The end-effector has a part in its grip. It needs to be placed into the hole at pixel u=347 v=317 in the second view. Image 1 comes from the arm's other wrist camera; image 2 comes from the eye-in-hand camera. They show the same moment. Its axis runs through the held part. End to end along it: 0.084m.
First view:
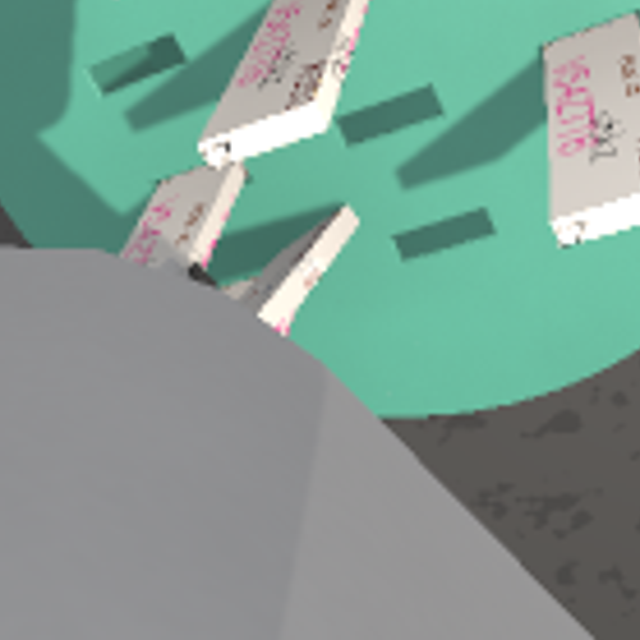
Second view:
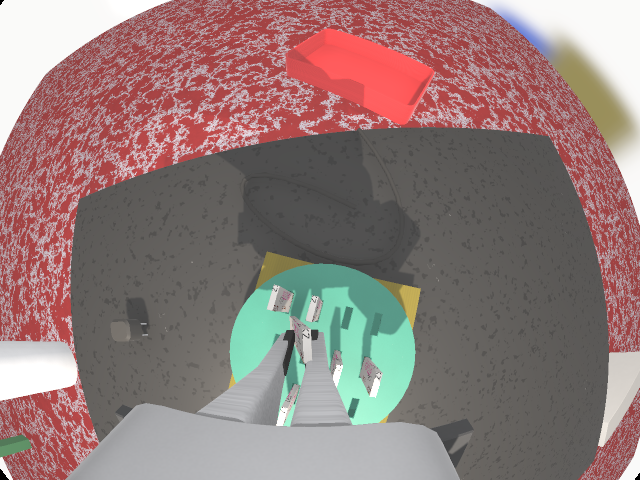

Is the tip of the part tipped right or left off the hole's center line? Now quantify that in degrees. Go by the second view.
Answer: left, 13.5°
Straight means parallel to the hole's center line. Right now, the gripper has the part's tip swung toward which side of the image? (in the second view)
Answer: Left
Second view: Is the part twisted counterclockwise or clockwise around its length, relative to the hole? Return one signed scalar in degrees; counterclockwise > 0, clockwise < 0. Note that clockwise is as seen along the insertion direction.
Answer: 17.3
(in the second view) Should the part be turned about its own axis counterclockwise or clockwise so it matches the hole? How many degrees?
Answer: clockwise, 17.3°
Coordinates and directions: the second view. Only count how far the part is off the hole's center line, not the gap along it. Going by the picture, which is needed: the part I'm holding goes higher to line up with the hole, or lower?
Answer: higher
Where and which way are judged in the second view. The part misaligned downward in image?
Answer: Yes
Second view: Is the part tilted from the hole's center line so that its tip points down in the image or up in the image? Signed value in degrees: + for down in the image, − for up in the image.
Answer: -3.6
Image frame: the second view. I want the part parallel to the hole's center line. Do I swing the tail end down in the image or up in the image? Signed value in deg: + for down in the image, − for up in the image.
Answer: -3.6
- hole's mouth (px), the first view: (135, 66)
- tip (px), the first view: (319, 237)
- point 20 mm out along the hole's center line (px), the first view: (96, 120)
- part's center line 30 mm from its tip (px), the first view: (265, 303)
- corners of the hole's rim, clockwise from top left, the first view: (86, 70), (170, 35), (186, 63), (101, 97)
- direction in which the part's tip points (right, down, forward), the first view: [0.45, -0.28, 0.85]
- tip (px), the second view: (292, 325)
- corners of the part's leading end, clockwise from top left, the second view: (289, 316), (294, 315), (295, 335), (290, 335)
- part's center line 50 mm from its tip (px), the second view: (299, 335)
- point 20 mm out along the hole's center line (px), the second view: (348, 318)
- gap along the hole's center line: 4 mm
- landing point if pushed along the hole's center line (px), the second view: (293, 325)
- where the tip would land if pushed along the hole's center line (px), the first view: (322, 225)
